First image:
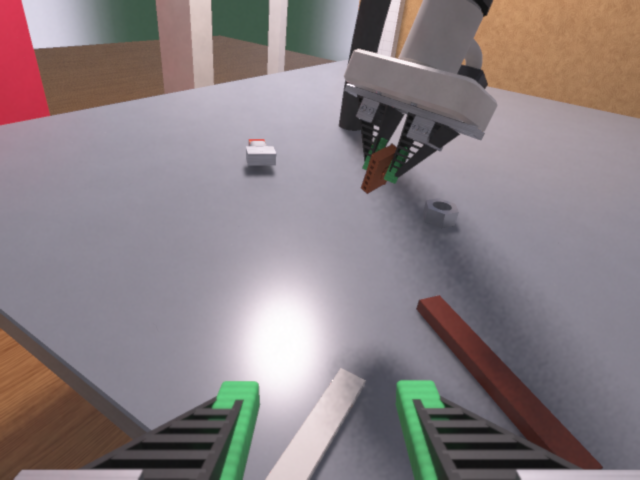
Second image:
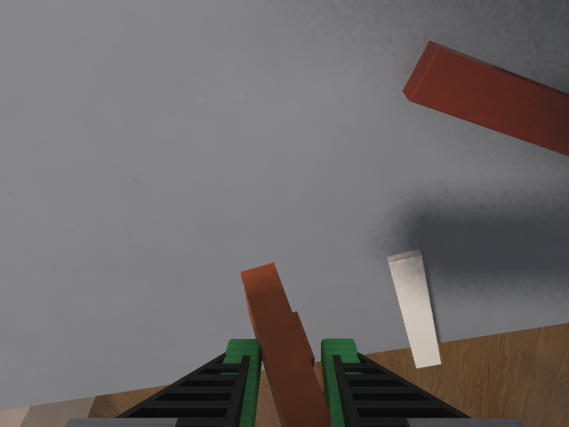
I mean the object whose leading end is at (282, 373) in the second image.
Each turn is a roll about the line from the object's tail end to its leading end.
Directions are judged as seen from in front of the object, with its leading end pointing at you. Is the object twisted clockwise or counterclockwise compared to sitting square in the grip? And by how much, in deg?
clockwise, 19 degrees
